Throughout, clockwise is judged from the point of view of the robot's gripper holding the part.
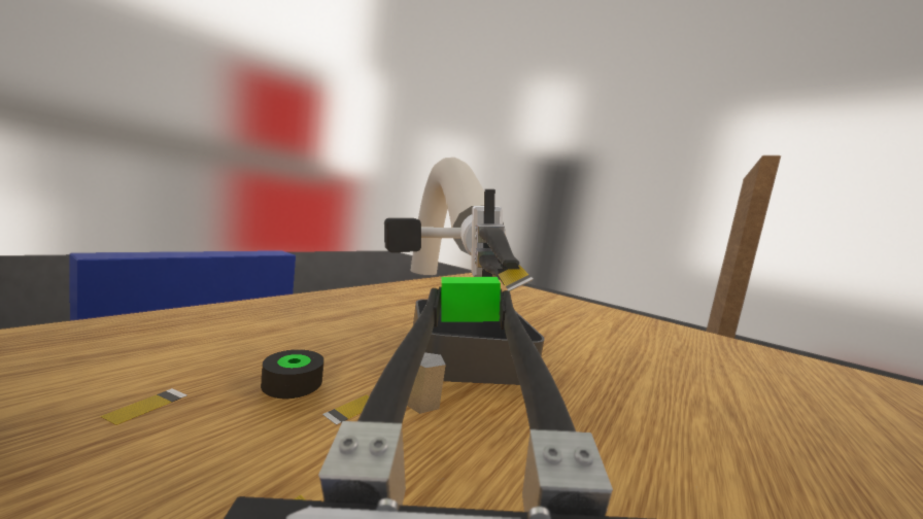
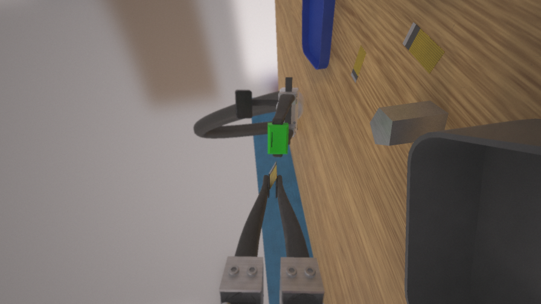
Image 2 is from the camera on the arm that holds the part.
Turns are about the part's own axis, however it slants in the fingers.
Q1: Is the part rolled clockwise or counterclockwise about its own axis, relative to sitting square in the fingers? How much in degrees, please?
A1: Clockwise, 28 degrees
